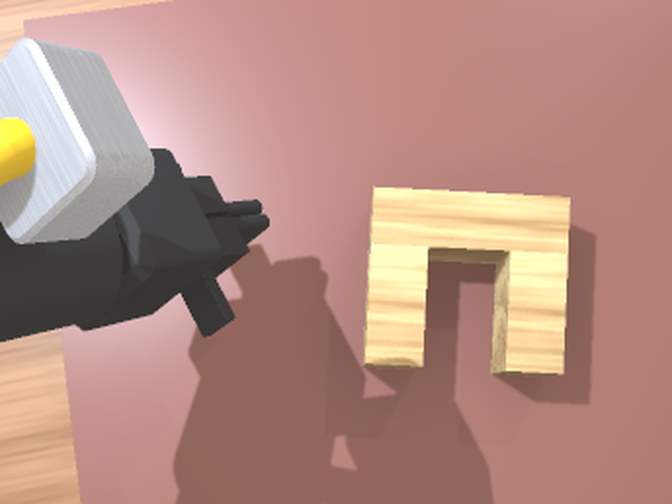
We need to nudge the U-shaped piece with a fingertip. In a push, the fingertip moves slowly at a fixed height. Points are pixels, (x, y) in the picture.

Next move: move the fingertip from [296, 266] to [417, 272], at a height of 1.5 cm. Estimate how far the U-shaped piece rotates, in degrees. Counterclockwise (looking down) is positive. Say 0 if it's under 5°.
0
